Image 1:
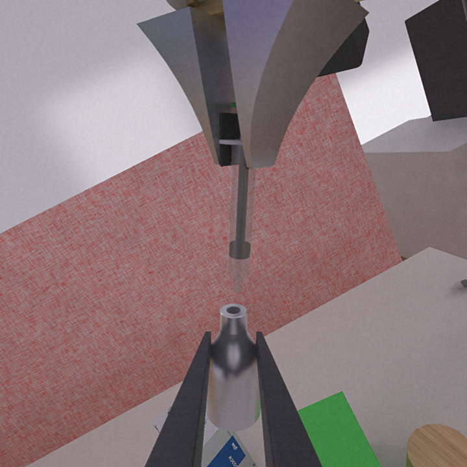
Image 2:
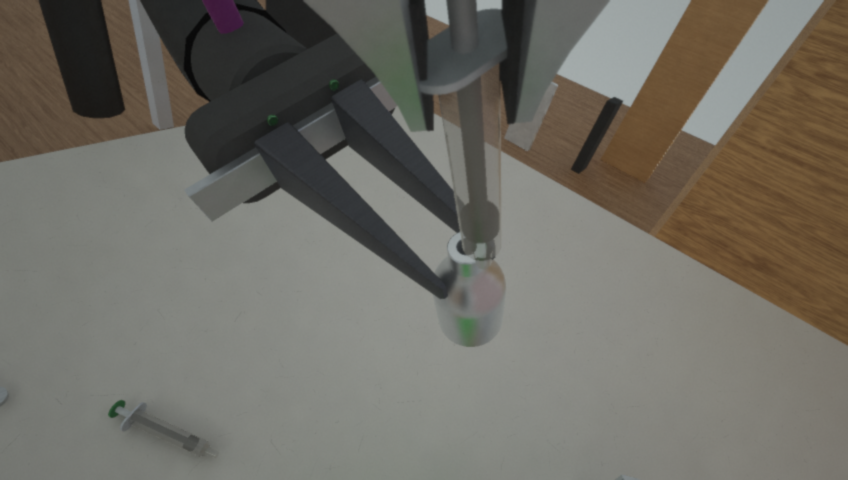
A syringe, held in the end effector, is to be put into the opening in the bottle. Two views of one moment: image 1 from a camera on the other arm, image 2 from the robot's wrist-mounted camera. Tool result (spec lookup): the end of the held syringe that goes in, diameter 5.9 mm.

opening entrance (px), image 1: (233, 310)
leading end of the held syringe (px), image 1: (237, 291)
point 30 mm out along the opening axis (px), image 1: (233, 251)
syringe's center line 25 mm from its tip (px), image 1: (239, 244)
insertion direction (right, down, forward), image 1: [0.00, 0.96, 0.30]
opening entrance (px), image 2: (466, 246)
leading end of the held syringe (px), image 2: (483, 262)
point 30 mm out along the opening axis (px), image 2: (463, 188)
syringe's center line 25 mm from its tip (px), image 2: (479, 215)
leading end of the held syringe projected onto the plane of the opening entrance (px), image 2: (483, 270)
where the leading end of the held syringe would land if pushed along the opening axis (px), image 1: (237, 299)
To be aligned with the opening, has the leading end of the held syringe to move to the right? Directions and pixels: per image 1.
no
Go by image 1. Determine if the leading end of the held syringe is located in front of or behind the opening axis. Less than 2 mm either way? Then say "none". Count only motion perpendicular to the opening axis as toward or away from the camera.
behind
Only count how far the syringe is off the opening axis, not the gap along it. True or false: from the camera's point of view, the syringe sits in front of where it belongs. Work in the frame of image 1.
False
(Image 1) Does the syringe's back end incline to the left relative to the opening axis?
no
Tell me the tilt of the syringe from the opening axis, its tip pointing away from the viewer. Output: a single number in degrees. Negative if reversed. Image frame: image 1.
1
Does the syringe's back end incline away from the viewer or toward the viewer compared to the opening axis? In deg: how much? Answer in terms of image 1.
1 deg toward
